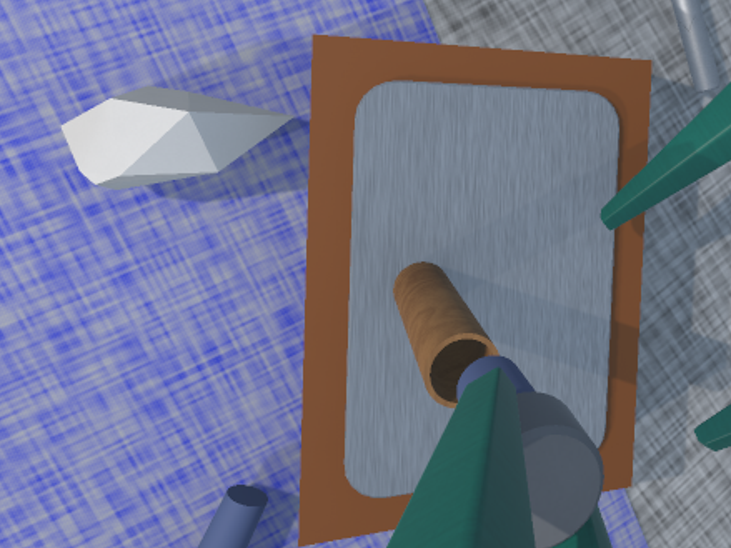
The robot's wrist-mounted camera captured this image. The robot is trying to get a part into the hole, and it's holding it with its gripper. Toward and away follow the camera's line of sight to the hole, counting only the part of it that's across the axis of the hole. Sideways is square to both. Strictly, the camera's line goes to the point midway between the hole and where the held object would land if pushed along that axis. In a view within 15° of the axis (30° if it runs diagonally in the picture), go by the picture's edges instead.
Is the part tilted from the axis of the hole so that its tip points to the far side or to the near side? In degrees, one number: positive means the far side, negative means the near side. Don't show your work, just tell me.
-1.5
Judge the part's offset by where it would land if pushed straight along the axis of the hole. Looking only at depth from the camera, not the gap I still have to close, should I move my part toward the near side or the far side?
Toward the far side.
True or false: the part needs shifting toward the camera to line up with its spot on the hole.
False
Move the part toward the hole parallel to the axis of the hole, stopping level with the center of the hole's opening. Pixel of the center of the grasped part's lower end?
x=472, y=357
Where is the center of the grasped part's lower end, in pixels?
x=490, y=387
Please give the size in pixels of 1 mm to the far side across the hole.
4.3
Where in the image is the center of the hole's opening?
x=463, y=370
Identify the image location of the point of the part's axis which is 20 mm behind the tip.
x=514, y=433
